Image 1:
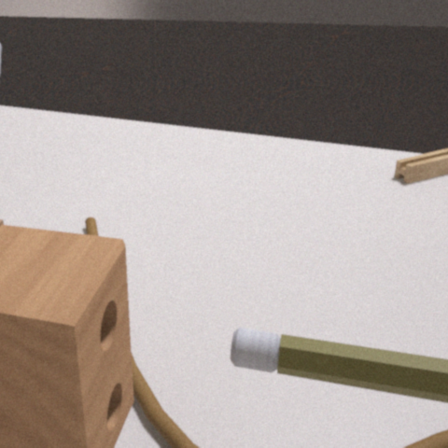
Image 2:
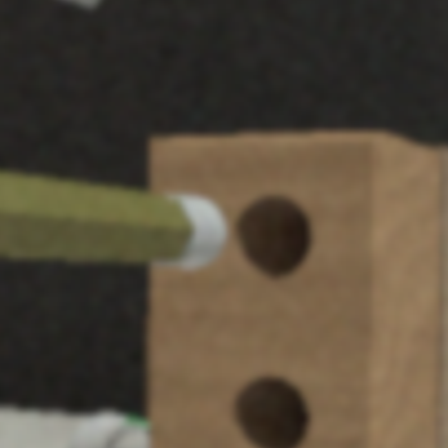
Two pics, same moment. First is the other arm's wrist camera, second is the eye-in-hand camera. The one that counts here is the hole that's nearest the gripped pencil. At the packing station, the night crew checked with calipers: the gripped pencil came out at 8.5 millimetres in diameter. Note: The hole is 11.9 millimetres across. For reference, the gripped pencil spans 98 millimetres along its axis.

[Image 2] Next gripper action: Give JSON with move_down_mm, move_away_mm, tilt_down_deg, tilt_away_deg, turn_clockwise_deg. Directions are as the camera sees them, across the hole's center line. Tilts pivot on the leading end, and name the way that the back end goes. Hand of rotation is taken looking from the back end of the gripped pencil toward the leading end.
{"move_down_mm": -0.3, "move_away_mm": 0.7, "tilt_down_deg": 0, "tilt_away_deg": 0, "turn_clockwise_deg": 0}

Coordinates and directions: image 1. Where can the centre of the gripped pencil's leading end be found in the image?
(232, 346)

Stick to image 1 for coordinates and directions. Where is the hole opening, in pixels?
(109, 325)

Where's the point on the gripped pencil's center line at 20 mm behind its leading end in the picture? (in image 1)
(330, 362)

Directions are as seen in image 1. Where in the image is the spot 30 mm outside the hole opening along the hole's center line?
(239, 347)

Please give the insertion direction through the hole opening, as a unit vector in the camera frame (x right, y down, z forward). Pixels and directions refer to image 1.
[-0.93, -0.11, 0.35]

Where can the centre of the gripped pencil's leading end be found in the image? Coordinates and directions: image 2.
(196, 233)

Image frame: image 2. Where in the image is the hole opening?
(272, 236)

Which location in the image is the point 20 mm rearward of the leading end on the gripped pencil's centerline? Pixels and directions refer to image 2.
(124, 226)

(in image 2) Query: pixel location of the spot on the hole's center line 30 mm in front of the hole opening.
(186, 229)

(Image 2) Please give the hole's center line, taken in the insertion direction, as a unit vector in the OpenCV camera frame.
[0.50, -0.05, 0.87]

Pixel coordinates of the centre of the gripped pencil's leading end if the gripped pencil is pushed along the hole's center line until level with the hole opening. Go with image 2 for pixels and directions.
(277, 239)

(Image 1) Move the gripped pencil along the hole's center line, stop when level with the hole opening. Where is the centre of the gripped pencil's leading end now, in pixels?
(109, 324)
